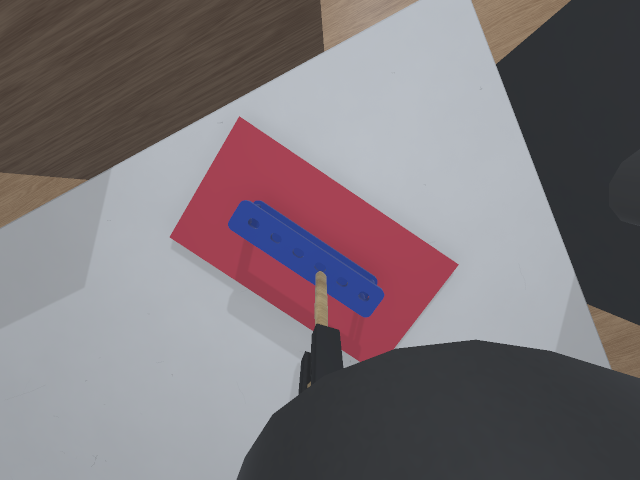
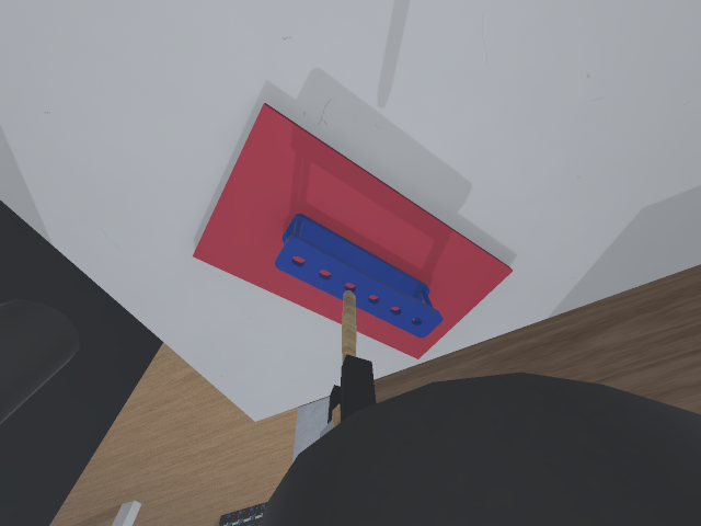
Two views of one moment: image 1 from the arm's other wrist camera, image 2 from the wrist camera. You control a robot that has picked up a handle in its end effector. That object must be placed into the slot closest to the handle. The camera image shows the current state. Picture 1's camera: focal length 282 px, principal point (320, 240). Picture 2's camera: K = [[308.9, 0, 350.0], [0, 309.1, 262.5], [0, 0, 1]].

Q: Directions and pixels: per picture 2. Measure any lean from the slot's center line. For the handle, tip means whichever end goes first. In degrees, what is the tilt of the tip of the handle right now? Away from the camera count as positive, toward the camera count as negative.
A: +12°
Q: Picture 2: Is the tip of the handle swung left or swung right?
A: It's swung right.
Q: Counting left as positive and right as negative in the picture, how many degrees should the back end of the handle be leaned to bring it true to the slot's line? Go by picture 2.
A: -2°
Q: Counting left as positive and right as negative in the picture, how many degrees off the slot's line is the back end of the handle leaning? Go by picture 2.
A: 2°
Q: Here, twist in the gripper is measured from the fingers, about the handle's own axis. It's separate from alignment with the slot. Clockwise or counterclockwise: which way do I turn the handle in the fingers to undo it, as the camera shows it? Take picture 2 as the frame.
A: counterclockwise
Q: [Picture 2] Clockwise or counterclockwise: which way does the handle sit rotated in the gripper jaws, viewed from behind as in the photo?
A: Clockwise
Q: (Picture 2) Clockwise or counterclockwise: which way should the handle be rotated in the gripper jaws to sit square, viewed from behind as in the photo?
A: Counterclockwise
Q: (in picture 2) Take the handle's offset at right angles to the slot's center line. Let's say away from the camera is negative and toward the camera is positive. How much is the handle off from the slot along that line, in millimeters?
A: +2.4 mm
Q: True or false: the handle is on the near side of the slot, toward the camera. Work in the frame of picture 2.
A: True
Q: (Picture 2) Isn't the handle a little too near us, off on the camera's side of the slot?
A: Yes
